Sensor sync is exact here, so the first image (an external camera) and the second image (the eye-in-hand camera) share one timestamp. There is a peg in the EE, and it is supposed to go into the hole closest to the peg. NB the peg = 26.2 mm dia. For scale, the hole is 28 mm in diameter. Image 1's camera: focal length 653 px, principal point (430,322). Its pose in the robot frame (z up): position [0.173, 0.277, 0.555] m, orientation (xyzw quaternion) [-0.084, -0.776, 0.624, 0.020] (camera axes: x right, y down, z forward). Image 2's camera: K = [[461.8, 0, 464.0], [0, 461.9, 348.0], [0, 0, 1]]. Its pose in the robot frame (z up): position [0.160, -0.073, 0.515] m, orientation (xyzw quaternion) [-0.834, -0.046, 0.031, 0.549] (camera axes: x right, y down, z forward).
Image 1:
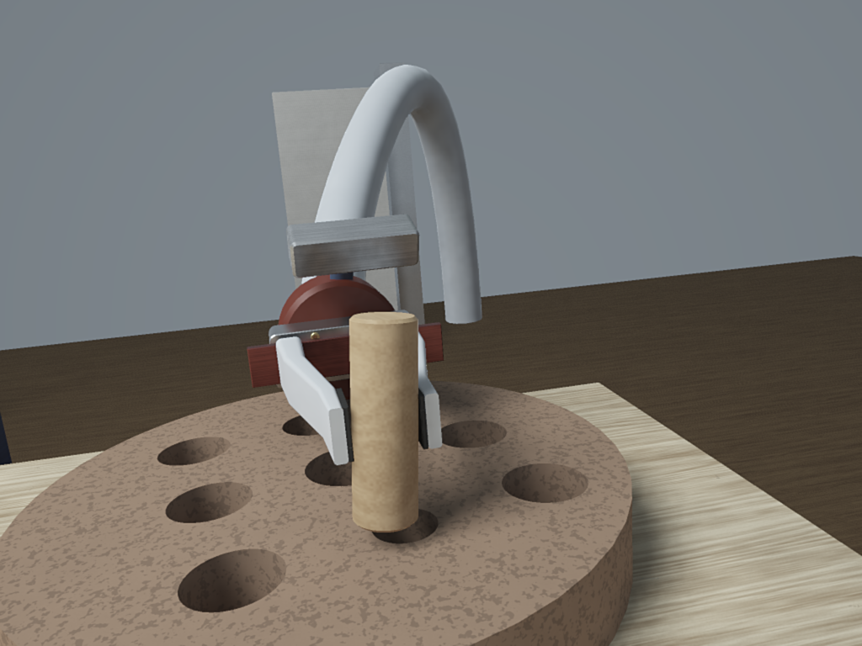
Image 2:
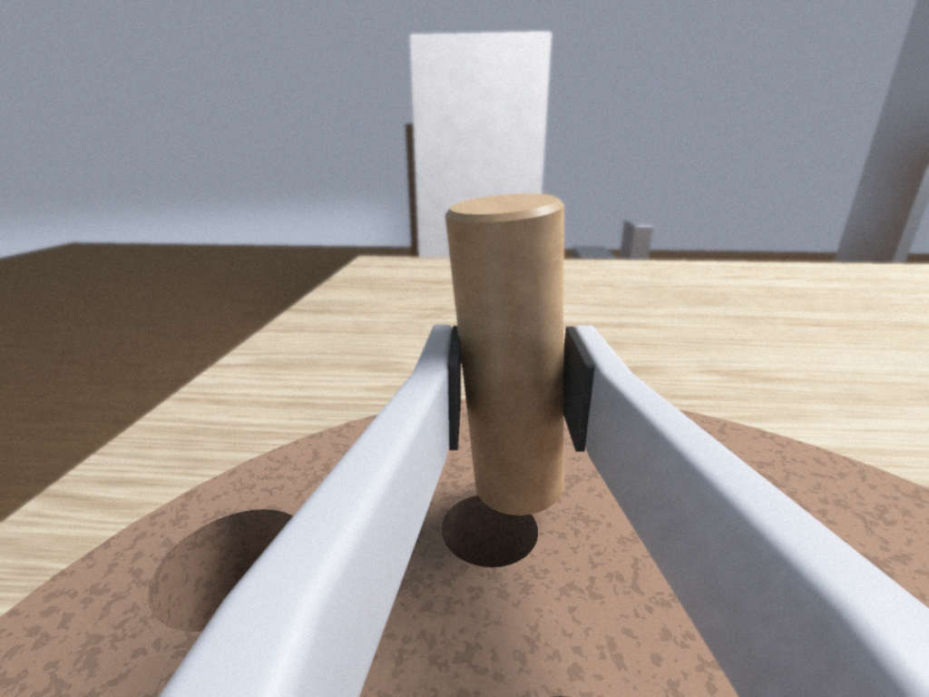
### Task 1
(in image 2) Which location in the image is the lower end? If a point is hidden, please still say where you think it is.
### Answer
(519,484)
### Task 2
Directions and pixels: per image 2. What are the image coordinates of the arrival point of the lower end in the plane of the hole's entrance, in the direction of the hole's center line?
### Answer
(517,508)
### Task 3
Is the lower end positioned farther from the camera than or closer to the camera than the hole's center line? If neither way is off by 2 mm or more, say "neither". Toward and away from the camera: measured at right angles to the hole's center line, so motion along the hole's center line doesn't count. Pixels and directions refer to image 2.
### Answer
Farther
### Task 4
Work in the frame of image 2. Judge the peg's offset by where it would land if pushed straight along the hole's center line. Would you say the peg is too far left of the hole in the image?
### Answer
No
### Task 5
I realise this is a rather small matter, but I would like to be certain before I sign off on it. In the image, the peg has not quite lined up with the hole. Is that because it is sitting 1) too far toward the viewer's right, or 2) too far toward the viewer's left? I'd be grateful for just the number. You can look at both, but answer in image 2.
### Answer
1
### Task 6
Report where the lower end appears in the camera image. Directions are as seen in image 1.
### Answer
(385,519)
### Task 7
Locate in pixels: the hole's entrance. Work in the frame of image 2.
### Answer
(489,527)
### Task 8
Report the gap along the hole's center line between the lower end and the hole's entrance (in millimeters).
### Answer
9.0
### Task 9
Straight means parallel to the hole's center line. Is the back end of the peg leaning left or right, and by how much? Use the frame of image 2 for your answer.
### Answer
Left, 5°
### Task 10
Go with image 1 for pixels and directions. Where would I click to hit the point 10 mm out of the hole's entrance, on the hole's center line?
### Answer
(402,503)
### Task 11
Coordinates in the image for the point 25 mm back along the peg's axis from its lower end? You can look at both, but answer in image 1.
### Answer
(385,458)
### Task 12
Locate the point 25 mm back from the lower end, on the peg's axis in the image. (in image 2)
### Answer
(515,415)
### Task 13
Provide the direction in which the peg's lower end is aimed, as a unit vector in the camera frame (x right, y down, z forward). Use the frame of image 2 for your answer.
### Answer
[0.10, 0.89, 0.45]
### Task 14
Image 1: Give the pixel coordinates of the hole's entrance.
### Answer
(404,525)
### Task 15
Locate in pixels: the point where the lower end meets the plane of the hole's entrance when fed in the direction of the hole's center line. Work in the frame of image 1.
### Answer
(387,539)
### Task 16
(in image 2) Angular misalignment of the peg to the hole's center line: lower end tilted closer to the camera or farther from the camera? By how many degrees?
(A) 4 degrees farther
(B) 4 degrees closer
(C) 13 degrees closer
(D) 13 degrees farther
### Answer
A
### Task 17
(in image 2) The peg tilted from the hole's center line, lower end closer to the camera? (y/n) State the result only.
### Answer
No
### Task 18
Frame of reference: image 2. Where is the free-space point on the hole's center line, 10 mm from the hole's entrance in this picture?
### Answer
(490,500)
